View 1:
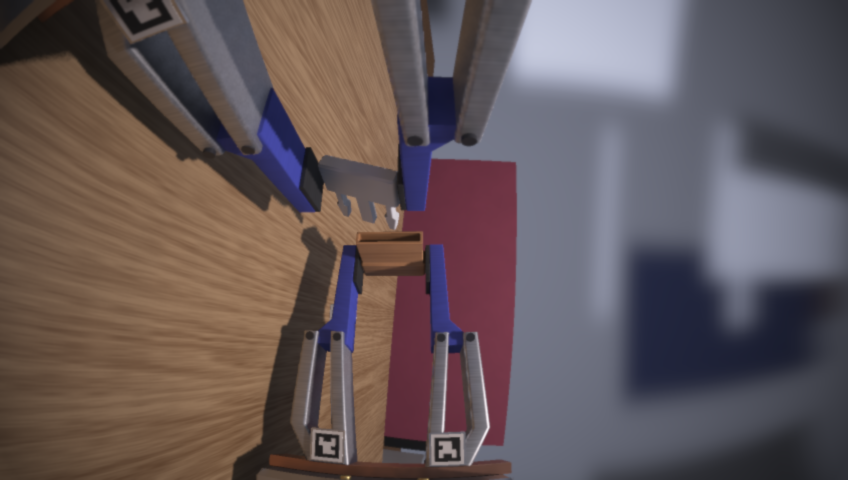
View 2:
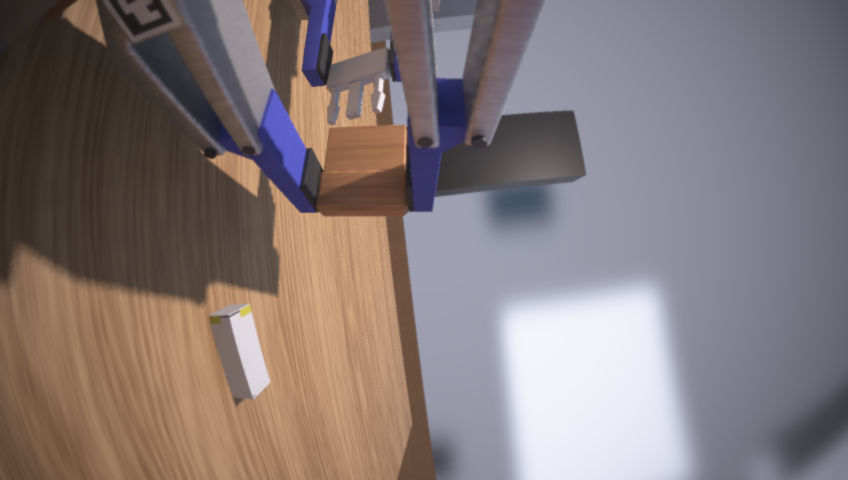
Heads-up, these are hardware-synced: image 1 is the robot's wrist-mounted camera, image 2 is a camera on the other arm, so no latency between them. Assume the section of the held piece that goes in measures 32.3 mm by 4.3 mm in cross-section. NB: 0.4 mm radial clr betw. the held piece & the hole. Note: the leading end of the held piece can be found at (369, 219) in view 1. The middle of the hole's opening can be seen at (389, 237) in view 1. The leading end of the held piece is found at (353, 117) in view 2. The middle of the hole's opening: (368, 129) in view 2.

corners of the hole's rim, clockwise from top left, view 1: (358, 233), (420, 233), (420, 241), (357, 241)
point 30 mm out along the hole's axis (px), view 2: (372, 81)
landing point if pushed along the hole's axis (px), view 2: (350, 135)
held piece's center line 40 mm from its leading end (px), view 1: (356, 168)
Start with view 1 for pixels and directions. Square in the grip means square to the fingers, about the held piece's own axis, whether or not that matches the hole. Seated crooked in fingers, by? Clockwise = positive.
+18.4°
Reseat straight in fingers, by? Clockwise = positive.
-18.4°
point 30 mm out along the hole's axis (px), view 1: (383, 205)
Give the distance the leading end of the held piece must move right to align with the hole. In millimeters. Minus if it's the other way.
+8
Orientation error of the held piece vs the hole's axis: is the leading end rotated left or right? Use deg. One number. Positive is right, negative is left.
+0.5
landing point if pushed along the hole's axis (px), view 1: (372, 230)
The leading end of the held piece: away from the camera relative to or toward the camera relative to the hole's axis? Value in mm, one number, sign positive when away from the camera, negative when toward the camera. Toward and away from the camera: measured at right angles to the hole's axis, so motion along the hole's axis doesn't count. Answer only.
+7
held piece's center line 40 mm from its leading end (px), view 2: (360, 59)
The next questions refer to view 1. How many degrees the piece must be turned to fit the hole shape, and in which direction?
18.4° counterclockwise
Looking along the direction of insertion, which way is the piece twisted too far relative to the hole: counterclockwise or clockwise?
clockwise
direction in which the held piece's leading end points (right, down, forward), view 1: [0.00, 0.49, 0.87]
